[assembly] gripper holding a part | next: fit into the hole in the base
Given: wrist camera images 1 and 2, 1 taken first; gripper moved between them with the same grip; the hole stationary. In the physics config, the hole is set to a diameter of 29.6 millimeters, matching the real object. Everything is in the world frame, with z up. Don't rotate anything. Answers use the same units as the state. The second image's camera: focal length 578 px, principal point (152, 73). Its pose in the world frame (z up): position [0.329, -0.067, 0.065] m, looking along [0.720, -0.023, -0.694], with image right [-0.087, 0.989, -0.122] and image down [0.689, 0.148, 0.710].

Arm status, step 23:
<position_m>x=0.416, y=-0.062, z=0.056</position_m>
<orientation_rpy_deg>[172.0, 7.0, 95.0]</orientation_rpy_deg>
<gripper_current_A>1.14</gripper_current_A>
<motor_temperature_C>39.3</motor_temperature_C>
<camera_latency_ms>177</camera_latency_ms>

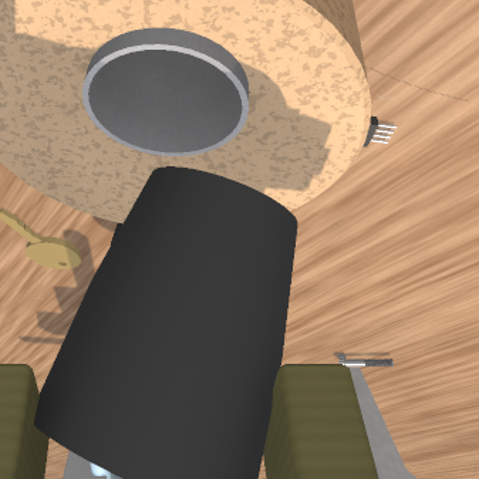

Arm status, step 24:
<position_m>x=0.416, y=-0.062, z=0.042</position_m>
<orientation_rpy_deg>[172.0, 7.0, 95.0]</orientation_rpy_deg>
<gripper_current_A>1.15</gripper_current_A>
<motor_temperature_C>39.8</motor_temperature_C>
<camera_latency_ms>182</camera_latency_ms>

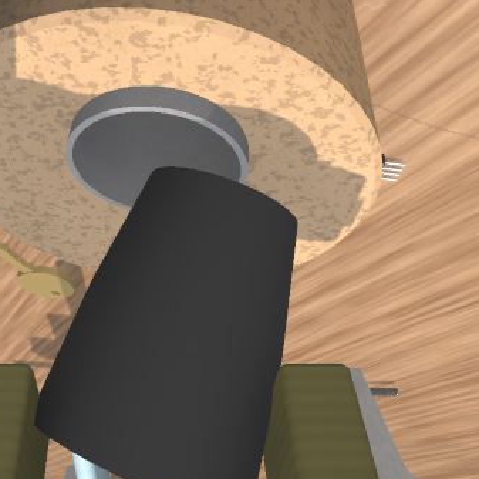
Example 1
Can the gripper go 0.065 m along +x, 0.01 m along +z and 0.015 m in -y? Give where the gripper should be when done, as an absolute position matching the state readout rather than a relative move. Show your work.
Now at x=0.416, y=-0.062, z=0.042
Move by x=0.065, y=-0.015, z=0.010
x: 0.416 + 0.065 = 0.481
y: -0.062 - 0.015 = -0.077
z: 0.042 + 0.010 = 0.052
=> x=0.481, y=-0.077, z=0.052
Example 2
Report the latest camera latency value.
182 ms
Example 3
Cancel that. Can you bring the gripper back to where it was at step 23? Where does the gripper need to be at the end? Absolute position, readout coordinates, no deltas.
x=0.416, y=-0.062, z=0.056
